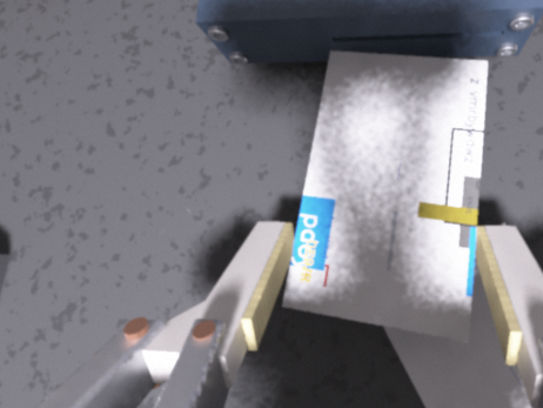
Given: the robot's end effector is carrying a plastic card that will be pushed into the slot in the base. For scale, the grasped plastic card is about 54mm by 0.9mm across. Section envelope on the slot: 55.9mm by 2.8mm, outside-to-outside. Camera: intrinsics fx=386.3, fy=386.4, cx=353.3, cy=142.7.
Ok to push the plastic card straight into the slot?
No. Tilt the plastic card's back end 7° right, pivoting on its tip. Roll it 2° clockwise, as seen from its back end. Shift the plastic card 3.2 mm right and 6.0 mm to the near side. Then guide it straight in.
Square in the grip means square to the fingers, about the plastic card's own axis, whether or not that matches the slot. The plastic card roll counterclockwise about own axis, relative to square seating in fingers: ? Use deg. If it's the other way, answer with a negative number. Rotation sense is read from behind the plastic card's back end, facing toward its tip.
+2
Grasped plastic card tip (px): [406, 55]
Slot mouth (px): [415, 36]
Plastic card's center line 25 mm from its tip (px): [397, 123]
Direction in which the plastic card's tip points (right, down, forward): [0.15, -0.95, 0.26]
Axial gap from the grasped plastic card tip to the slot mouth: 3.6 mm
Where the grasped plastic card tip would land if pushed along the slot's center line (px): [406, 46]
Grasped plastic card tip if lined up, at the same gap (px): [415, 46]
